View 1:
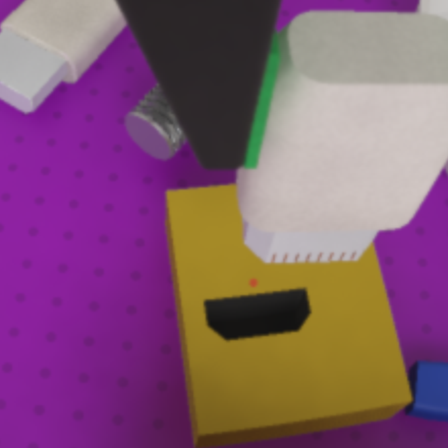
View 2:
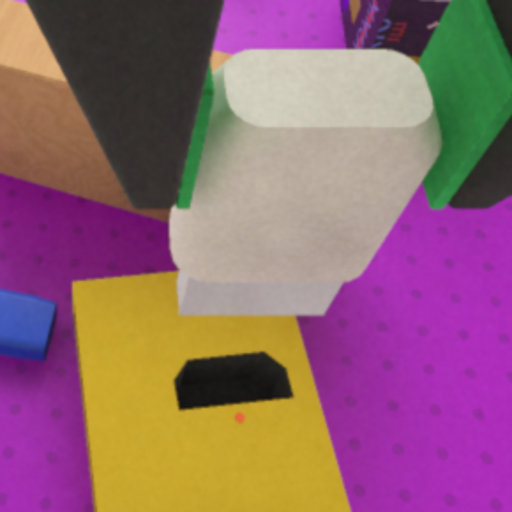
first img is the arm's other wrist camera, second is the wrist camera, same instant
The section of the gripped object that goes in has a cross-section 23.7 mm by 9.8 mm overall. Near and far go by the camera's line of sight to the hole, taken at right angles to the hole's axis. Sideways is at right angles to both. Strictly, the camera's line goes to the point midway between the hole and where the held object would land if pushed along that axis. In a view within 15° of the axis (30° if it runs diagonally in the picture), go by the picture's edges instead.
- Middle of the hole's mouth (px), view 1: [259, 314]
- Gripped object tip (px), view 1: [308, 237]
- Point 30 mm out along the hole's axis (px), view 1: [278, 262]
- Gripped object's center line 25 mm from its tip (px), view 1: [337, 165]
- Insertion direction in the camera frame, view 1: [0.00, 0.59, 0.81]
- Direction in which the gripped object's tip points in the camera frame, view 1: [0.00, 0.59, 0.81]
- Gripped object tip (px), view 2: [247, 288]
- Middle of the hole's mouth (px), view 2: [231, 379]
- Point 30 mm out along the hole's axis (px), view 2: [256, 323]
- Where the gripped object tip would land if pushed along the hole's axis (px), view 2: [213, 375]
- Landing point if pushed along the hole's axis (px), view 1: [275, 318]

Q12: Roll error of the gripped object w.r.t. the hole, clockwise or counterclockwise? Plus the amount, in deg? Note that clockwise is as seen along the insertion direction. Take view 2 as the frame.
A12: Clockwise, 6°

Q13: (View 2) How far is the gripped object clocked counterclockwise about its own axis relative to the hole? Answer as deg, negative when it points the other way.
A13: -6
